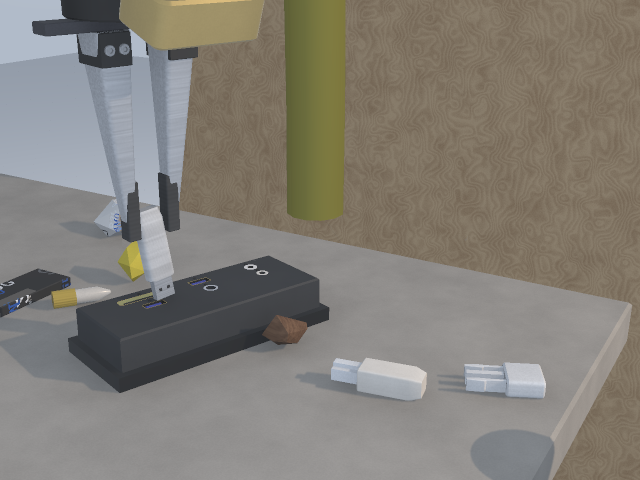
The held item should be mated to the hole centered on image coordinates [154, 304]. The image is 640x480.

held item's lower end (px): (164, 296)
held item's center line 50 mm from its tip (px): (146, 214)
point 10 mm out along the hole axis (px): (153, 287)
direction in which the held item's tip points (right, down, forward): [0.14, 0.94, 0.32]
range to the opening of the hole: 49.8 cm
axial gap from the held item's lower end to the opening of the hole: 1.7 mm
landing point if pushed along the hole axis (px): (164, 299)
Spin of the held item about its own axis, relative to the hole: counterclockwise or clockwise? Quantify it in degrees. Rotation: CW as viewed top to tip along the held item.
counterclockwise, 2°
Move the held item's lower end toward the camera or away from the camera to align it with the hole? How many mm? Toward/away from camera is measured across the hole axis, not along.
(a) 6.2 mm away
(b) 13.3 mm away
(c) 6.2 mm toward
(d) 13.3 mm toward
c
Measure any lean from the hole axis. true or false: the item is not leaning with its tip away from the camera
true
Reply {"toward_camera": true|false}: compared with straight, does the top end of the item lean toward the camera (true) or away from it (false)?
{"toward_camera": false}
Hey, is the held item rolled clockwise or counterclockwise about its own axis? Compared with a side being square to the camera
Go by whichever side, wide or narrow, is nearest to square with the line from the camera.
counterclockwise
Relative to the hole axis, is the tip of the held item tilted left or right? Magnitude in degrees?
right, 9°
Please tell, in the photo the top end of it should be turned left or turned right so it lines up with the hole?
right
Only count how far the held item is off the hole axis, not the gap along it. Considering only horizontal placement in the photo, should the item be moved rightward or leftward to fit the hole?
It should be moved leftward.
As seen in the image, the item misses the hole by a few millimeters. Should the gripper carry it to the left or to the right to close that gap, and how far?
To the left, 5.9 mm
